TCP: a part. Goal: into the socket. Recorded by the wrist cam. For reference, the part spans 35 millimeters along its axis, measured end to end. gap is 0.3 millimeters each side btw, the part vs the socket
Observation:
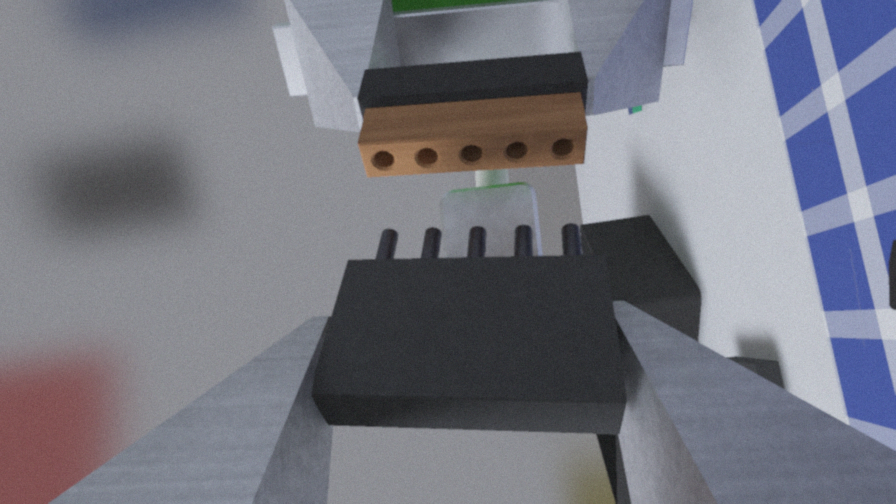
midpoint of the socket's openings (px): (471, 155)
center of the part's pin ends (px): (477, 232)
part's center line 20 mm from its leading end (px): (470, 324)
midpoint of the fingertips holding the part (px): (467, 323)
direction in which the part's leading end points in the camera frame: [0.09, -0.73, 0.68]
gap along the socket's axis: 10.8 mm
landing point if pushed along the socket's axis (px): (477, 191)
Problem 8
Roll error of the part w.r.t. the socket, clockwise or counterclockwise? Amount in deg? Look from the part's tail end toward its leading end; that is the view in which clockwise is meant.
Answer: 1° counterclockwise
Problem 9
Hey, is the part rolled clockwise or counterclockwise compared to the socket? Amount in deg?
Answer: 1° counterclockwise
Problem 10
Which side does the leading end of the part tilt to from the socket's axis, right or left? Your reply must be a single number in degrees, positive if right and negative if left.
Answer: 3
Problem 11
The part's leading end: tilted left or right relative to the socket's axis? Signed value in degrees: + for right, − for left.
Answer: 3
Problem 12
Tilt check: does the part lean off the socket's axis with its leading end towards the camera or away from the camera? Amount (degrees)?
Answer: 2° away
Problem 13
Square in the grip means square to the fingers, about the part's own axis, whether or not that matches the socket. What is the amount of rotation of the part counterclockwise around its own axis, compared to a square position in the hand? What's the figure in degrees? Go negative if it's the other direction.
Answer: 4
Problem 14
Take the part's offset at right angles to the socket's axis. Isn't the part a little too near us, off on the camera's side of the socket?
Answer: No
